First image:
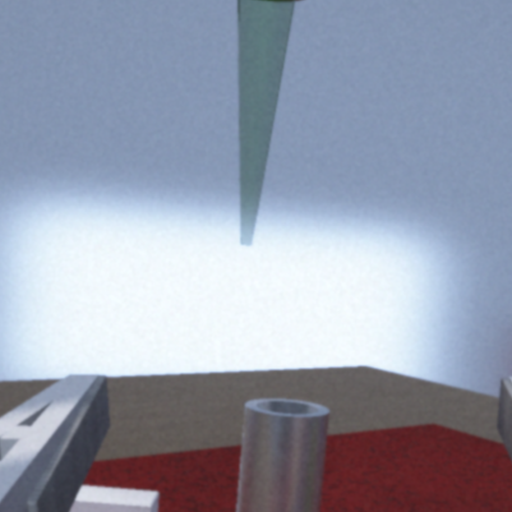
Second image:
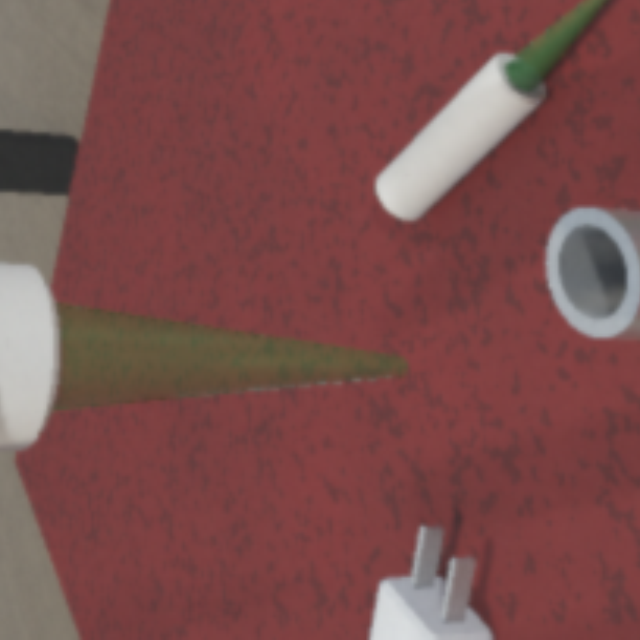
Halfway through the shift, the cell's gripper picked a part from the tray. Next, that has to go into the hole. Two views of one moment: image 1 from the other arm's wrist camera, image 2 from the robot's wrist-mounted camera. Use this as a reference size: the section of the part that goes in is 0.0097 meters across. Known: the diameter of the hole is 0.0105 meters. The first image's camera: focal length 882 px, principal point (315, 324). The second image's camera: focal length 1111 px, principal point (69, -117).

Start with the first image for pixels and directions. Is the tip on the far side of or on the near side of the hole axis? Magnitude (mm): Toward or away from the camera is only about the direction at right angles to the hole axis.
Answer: 5.0 mm to the far side

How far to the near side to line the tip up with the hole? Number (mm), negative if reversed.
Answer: 5.0
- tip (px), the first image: (246, 245)
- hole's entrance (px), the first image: (287, 407)
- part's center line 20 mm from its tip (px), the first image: (255, 125)
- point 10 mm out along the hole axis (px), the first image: (292, 348)
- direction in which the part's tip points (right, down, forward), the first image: [-0.09, 0.99, 0.13]
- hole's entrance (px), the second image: (591, 271)
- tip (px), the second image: (402, 366)
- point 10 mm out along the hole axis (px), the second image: (522, 267)
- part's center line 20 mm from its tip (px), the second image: (237, 361)
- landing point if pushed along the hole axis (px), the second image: (597, 369)
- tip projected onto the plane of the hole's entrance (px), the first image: (233, 397)

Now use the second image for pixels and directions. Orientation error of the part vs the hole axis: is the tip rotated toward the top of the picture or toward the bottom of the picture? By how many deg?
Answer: 1 deg down
